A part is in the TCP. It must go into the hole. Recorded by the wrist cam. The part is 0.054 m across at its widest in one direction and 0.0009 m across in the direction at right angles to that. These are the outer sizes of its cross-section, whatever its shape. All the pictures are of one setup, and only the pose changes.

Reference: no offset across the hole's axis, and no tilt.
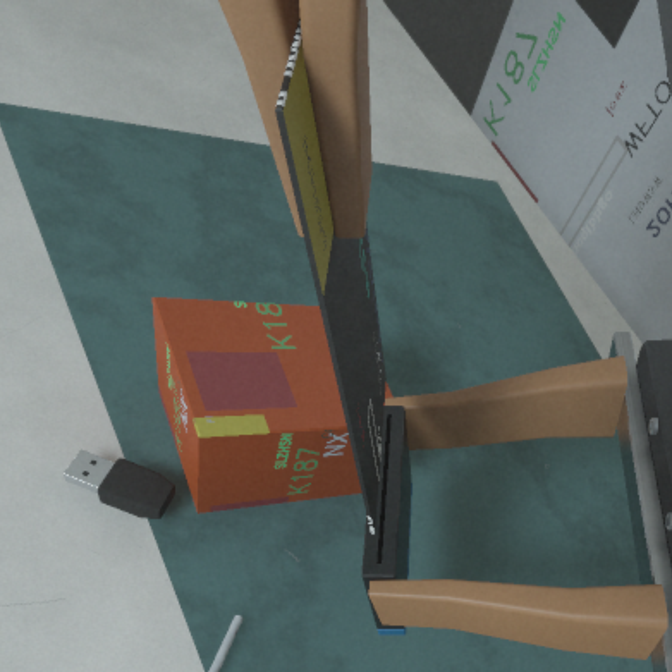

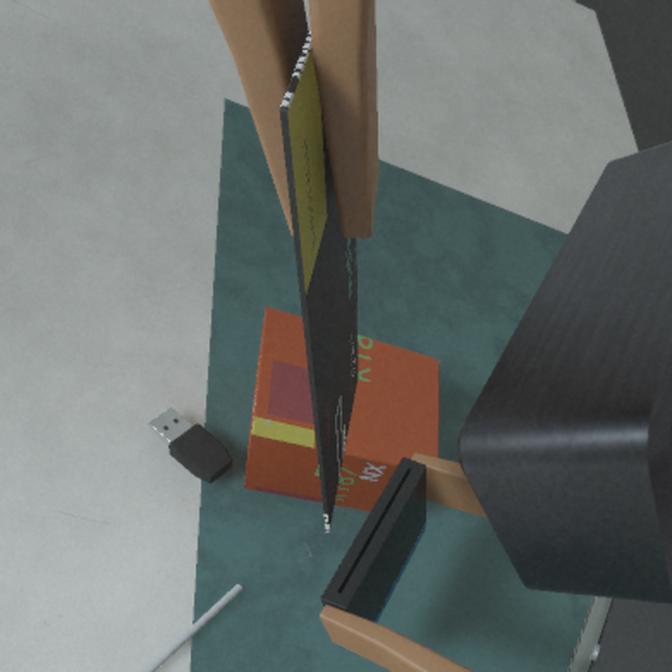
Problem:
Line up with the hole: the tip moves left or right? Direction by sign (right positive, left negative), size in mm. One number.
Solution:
6.2
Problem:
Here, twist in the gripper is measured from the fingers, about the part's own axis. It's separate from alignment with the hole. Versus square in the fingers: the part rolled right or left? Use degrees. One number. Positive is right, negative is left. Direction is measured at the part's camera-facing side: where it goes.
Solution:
-3
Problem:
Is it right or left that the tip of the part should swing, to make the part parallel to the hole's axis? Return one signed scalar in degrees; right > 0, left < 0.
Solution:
5
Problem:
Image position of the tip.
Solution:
x=343, y=449

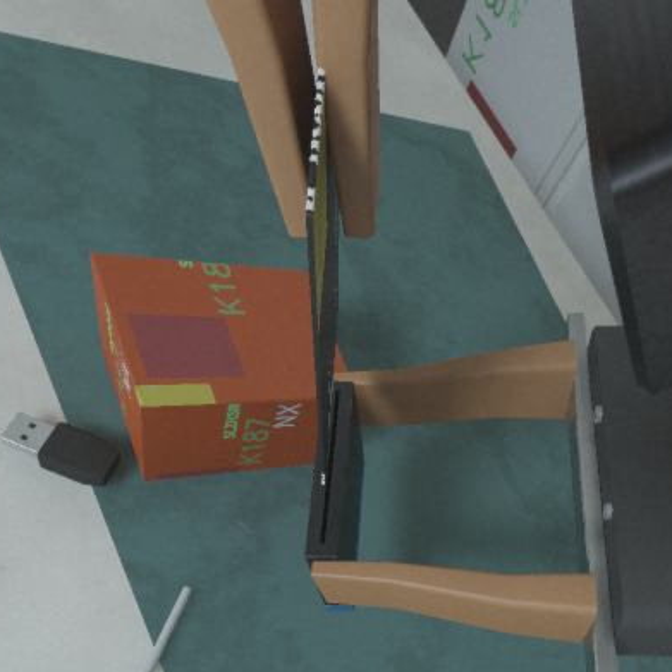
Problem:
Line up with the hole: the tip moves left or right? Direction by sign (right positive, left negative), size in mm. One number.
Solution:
-4.1
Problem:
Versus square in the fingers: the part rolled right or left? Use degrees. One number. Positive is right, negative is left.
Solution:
-2
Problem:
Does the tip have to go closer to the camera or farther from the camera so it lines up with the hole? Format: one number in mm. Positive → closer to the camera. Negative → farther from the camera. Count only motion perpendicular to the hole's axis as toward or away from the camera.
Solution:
11.1
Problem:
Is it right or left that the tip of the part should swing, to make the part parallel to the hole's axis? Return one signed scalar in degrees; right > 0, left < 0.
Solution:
5
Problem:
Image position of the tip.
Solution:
x=330, y=394

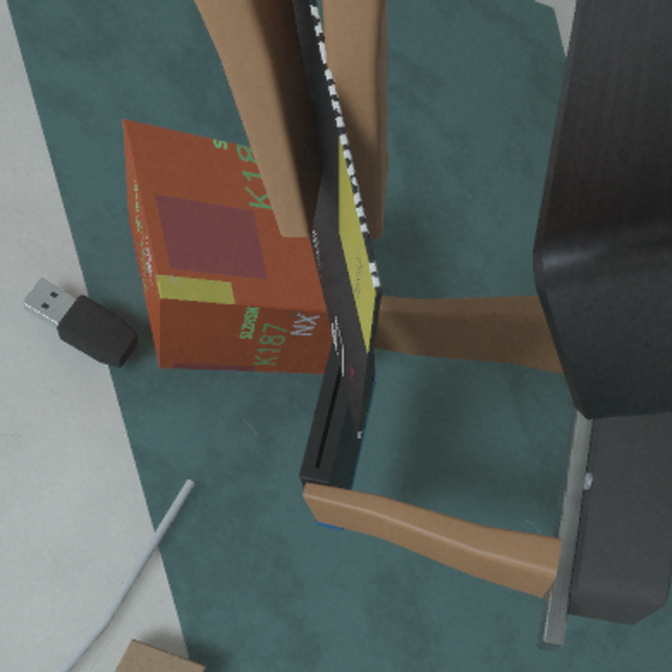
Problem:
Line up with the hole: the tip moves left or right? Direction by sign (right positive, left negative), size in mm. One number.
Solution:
-2.0
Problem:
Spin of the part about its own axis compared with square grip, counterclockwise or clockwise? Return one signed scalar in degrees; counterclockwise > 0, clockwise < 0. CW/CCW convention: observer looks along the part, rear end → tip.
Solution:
13
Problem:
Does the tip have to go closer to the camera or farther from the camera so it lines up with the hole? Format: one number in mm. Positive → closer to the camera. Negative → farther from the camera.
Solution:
3.0
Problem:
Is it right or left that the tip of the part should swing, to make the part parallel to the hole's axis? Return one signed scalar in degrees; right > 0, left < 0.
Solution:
3
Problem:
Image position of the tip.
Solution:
x=335, y=340

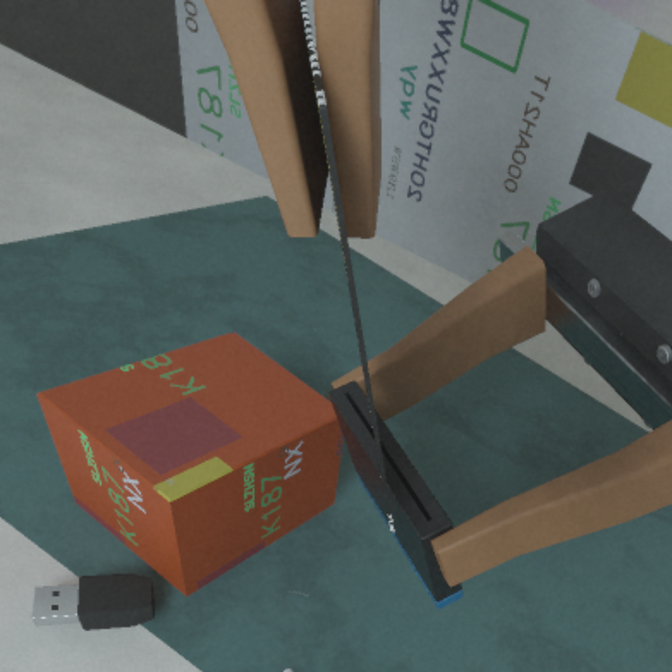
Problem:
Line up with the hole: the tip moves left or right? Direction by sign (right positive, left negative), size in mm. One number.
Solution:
1.8
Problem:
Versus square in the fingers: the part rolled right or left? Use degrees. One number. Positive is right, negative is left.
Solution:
11
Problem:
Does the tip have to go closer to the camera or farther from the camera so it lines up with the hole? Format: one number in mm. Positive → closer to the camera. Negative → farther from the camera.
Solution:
-2.0
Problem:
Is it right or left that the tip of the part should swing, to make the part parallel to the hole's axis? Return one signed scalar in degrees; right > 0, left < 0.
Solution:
5
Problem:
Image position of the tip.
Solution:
x=378, y=451

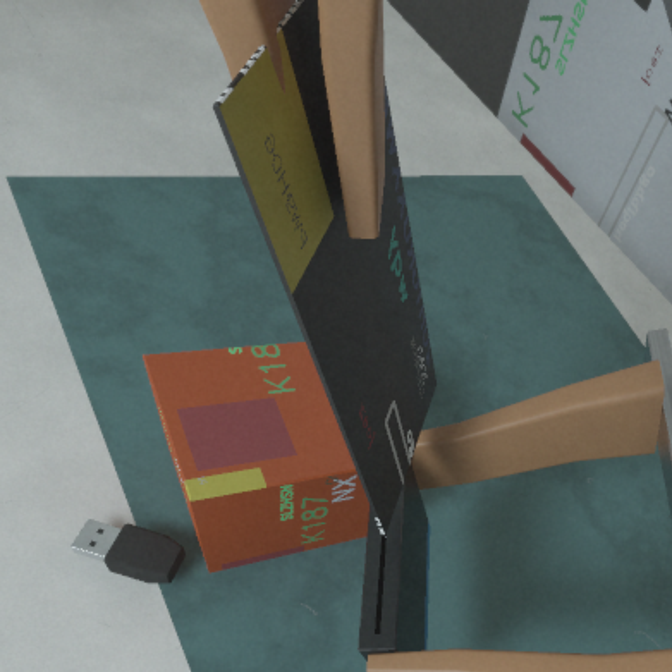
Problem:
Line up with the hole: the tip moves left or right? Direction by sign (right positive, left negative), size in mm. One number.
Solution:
-14.4
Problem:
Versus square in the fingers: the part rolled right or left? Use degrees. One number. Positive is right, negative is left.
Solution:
-13
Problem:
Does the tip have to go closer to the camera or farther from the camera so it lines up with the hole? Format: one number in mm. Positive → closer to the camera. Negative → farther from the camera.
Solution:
20.4
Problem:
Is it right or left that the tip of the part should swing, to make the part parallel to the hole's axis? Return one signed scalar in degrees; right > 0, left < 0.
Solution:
1
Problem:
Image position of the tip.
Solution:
x=411, y=455

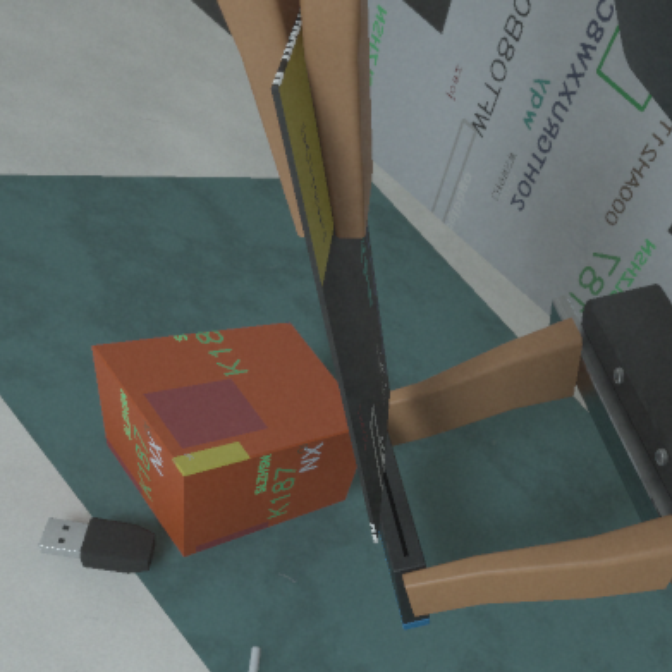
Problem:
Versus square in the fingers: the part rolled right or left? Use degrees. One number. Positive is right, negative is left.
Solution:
0
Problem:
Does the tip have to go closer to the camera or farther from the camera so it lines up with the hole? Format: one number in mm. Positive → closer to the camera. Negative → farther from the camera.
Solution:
-6.5
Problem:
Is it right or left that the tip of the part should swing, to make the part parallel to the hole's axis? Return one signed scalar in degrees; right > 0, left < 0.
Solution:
0
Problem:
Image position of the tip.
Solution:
x=382, y=461
